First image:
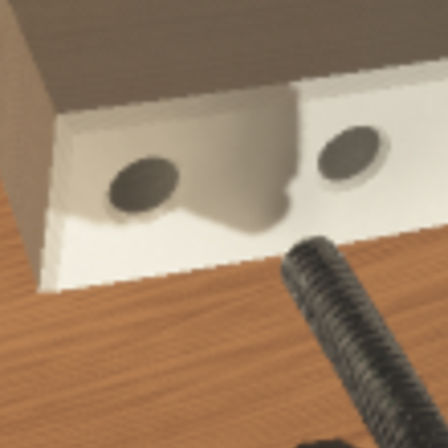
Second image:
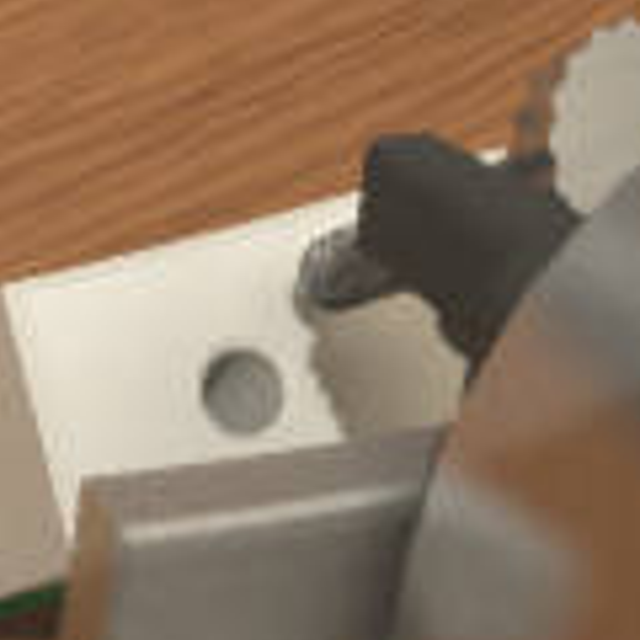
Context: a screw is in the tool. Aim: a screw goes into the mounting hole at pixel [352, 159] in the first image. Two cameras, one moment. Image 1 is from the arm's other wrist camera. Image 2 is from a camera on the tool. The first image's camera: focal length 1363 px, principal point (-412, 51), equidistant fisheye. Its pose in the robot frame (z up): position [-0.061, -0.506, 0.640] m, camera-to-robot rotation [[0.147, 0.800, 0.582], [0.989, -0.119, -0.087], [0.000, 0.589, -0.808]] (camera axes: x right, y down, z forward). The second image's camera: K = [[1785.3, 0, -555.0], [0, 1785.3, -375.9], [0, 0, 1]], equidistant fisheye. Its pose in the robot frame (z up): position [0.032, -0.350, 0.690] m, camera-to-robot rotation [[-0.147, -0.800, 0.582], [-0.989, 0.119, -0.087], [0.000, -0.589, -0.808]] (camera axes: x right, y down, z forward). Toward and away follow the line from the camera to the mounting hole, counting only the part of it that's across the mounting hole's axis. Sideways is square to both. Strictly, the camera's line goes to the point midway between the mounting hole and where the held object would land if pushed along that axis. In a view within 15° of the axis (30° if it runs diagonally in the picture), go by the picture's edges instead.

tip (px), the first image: (307, 260)
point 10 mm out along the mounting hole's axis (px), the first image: (385, 214)
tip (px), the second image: (332, 273)
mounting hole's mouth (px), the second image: (247, 389)
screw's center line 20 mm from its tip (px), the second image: (440, 233)
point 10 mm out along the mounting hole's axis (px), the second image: (290, 364)
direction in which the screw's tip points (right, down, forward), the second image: [-0.03, 0.48, 0.88]
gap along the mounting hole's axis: 8 mm
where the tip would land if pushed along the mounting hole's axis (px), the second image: (297, 296)
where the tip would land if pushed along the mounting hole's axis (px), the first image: (283, 214)
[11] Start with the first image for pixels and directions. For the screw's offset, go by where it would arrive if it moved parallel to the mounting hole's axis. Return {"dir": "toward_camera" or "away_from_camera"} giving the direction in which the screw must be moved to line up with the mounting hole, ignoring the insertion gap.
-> {"dir": "toward_camera"}
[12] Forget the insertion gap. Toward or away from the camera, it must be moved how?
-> Toward the camera
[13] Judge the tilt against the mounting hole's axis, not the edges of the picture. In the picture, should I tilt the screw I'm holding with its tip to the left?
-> No
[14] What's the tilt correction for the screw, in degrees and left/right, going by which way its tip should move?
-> 4° right
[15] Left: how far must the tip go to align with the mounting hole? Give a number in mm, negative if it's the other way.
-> -11
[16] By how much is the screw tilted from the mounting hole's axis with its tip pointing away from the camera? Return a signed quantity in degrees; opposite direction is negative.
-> +6
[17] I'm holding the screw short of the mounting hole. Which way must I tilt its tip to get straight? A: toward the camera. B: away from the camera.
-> A
